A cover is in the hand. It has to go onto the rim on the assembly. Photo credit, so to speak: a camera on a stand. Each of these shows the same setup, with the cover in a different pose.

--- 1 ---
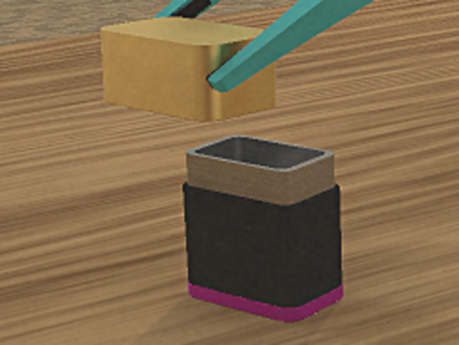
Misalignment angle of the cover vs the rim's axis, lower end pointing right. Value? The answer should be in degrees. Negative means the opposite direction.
-1
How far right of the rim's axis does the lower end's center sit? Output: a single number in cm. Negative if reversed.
-2.15
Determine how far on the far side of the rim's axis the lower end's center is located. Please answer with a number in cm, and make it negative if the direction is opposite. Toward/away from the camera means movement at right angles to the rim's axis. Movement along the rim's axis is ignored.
-2.38

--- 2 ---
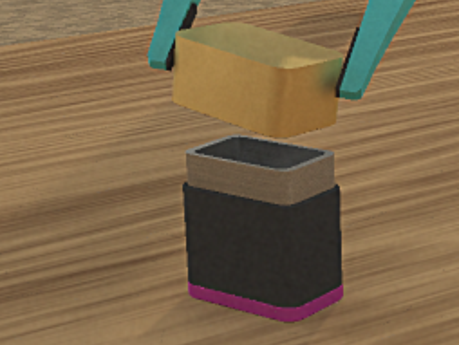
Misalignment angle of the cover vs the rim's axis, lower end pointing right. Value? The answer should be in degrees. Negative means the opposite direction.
-7
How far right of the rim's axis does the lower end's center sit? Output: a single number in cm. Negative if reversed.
-0.13
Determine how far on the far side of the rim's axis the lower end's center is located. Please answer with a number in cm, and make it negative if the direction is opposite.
-0.19

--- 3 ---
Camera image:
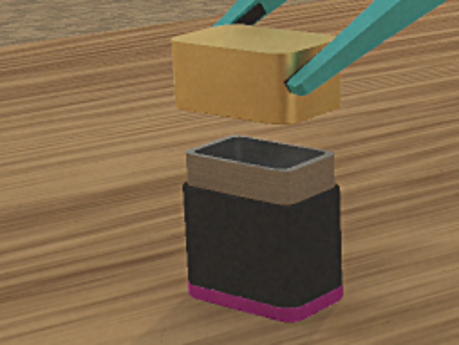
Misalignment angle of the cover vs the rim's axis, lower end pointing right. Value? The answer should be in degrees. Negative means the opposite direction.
0
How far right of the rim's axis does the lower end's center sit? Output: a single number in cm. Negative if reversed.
+0.01
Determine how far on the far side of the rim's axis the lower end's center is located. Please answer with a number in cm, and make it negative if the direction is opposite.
-0.01

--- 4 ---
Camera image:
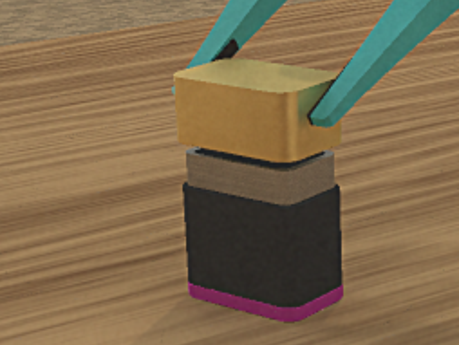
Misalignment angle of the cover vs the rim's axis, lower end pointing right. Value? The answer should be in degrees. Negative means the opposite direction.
0
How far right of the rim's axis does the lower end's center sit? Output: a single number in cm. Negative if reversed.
0.00
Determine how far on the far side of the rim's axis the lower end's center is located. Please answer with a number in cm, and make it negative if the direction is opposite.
0.00

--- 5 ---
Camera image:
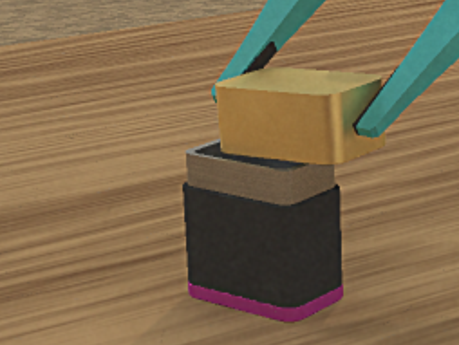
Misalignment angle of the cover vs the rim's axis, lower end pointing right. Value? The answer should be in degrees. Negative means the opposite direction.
+2
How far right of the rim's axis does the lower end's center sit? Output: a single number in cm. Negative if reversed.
+1.44
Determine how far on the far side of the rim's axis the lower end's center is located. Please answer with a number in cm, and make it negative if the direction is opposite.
-0.15

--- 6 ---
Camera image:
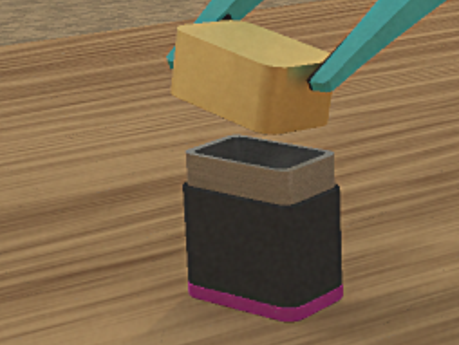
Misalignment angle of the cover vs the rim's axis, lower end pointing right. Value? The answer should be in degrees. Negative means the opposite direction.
-9
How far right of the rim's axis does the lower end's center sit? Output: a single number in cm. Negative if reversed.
-0.30
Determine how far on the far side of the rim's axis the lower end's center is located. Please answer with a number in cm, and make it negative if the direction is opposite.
+1.03

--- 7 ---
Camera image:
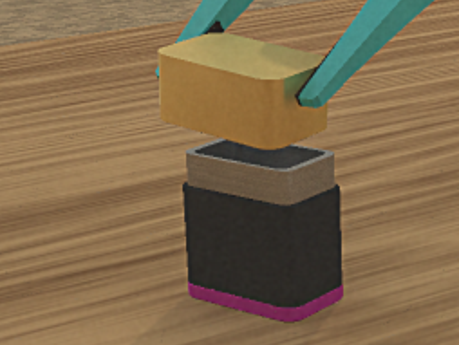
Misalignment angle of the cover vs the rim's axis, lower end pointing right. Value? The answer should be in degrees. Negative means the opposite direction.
-3
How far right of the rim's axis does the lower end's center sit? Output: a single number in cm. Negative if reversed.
-0.49
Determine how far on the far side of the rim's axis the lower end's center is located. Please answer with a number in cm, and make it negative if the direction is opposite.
-0.61

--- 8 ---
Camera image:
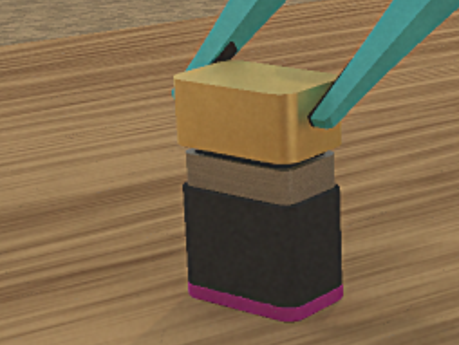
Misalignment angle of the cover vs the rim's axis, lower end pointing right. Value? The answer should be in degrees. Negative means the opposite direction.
0
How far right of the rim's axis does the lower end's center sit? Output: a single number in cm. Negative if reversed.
0.00
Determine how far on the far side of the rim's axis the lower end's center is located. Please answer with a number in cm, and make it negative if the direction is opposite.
0.00
